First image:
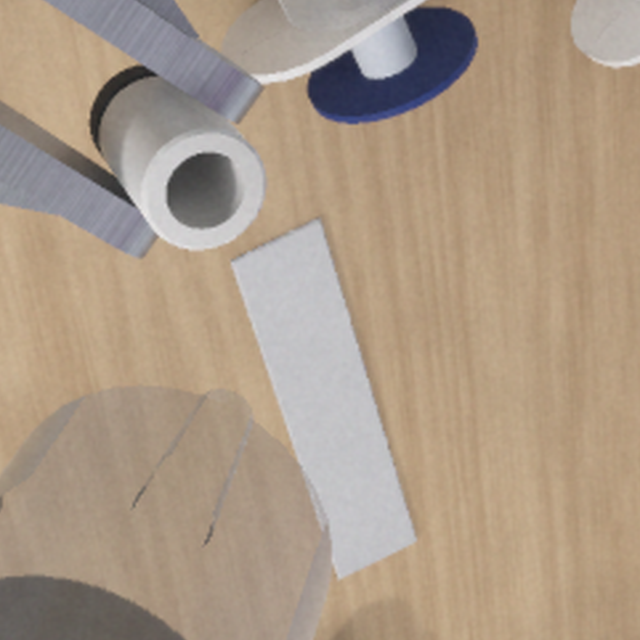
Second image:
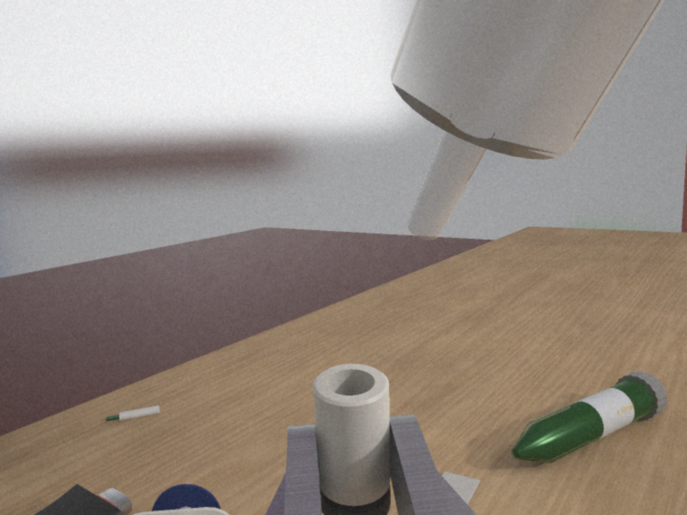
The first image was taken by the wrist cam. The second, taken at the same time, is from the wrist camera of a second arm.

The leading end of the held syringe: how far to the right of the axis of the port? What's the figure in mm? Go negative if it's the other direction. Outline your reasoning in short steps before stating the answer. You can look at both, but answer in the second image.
Tip at [423, 228], port at [350, 381]
Gap along the axis ≈ 22.1 mm
Pushed straight in, it lands at [421, 366]
Its miss has a component of 71.4 px right
Scale that way ≈ 6.62 px/mm
Offset = 71.4 / 6.62 = 10.8 mm
So: +10.8
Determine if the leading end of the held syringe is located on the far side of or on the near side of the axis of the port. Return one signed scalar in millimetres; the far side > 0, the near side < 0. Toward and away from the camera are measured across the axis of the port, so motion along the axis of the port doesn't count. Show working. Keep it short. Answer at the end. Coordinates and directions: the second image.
The second image: tip at [423, 228], port at [350, 381]
The first image: tip at [223, 416], port at [205, 191]
Let g be the gap along the axis, d the offset away from the second image's camera, and s the offset to the right in the second image
s ≈ 10.8 mm
In the second image it looks 20.7 mm out along the axis: 0.85 g + 0.53 d - 0.04 s = 20.7
In the first image it looks 14.5 mm out along the axis: 0.42 g + 0.9 d + 0.12 s = 14.5
Solving: g = 22.2 mm, d = 4.3 mm
So: +4.3
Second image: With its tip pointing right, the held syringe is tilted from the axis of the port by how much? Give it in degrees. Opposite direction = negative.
-19
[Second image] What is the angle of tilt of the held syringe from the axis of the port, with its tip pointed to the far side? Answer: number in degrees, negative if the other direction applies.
+21
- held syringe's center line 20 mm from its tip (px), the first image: [161, 540]
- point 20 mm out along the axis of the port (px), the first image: [274, 273]
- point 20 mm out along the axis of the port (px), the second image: [345, 254]
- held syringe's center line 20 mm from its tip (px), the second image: [483, 101]
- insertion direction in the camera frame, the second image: [0.04, 0.94, 0.34]
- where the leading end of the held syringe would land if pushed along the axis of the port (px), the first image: [155, 308]
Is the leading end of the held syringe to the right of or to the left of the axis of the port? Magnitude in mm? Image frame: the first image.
4.0 mm left
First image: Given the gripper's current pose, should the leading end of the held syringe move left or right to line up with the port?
right
